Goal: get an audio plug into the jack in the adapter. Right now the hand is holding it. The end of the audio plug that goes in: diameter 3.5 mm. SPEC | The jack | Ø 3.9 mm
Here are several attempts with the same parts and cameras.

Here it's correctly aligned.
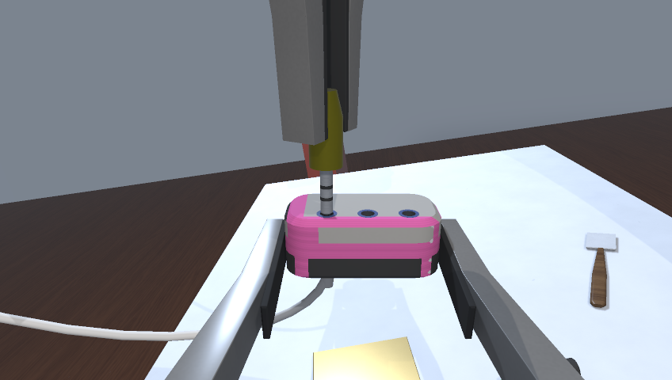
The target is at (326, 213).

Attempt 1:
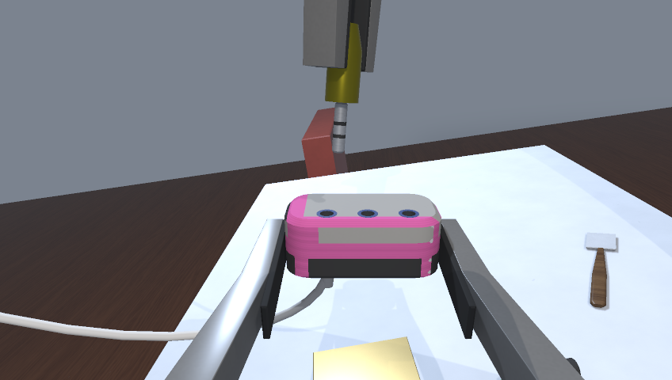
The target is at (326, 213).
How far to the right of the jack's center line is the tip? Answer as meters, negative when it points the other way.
+0.0033
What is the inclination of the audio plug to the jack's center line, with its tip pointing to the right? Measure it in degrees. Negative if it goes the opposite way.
-4
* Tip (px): (338, 152)
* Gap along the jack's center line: 0.0165 m
